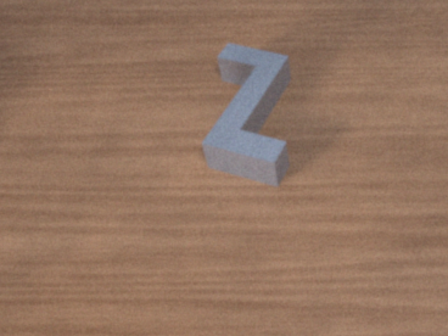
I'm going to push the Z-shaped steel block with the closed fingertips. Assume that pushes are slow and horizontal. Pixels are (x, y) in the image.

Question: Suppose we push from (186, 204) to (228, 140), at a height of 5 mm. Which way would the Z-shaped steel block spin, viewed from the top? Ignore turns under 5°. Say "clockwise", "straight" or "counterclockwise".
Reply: straight
